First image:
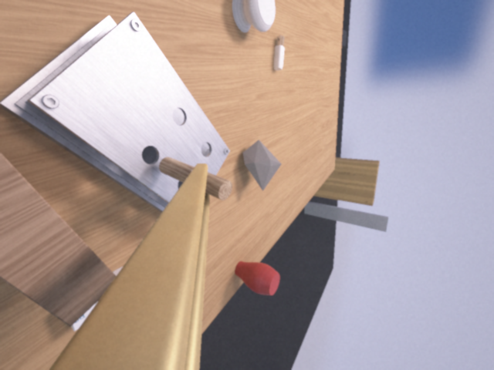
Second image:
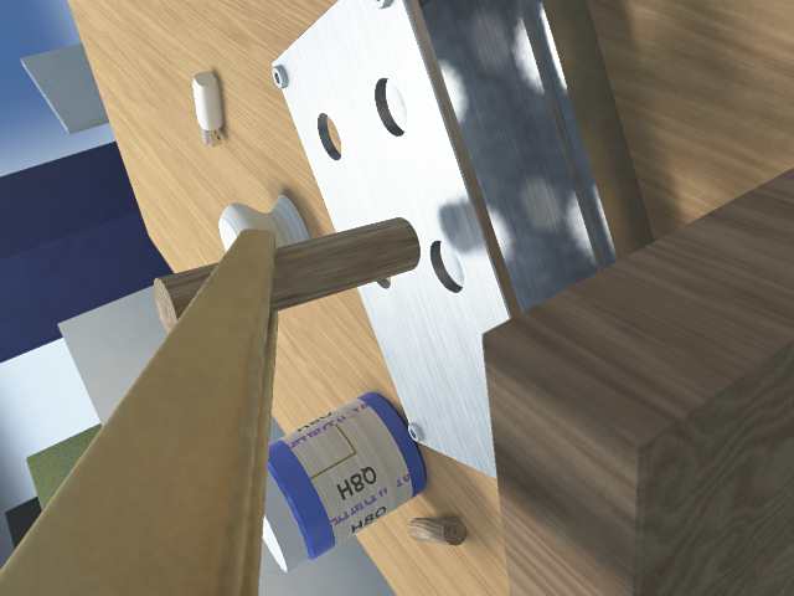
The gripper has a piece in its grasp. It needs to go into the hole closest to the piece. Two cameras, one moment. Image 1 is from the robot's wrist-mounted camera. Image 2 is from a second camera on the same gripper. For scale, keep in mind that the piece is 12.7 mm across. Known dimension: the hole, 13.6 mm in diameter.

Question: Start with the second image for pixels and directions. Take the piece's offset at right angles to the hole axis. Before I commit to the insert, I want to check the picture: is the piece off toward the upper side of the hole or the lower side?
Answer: It's off toward the upper side in the picture.
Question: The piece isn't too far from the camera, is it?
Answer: No, it isn't.
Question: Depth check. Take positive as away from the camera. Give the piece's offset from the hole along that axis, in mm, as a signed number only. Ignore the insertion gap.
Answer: -2.7
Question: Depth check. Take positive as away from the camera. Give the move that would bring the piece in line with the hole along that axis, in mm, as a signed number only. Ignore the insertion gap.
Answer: +2.7
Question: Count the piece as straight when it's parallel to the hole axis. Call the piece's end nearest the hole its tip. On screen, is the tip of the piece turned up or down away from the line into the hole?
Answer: down
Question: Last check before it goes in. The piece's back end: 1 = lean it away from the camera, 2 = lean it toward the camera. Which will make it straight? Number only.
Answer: 1
